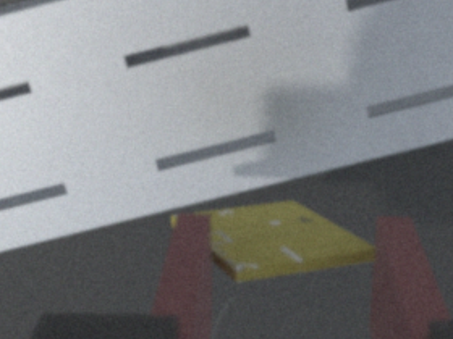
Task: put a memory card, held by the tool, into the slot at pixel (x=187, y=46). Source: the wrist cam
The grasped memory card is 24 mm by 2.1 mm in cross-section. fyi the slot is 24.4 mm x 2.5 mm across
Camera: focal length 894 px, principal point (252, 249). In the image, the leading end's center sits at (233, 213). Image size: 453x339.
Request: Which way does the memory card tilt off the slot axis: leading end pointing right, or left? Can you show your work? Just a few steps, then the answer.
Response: Leading end at (233, 213)
30 mm back along its center line: (303, 261)
If it were straight, that would be at (241, 284)
The difference has a component of 63.5 px right
At about 6.44 px/mm, that's 63.5 / 6.44 = 9.9 mm
Its back end leans asin(9.9 / 30) = 19° that way, so its leading end points left
Answer: left
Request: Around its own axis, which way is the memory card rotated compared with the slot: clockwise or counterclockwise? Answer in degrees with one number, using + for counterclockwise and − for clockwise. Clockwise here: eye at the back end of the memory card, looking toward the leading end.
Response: -14
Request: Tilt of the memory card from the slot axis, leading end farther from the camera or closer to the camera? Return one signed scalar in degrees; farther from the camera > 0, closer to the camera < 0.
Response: 5
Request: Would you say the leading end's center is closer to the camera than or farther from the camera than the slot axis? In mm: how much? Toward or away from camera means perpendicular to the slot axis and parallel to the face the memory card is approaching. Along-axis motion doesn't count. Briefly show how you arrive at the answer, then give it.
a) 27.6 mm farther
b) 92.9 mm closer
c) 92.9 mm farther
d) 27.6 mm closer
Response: Leading end at (233, 213), slot at (187, 46)
Gap along the axis ≈ 17.7 mm
Pushed straight in, it lands at (229, 181)
Its miss has a component of 136.8 px farther from the camera
Scale that way ≈ 4.95 px/mm
Offset = 136.8 / 4.95 = 27.6 mm
Answer: a
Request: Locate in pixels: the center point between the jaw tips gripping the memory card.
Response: (292, 268)
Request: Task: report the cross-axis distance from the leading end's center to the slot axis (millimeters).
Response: 28.4 mm
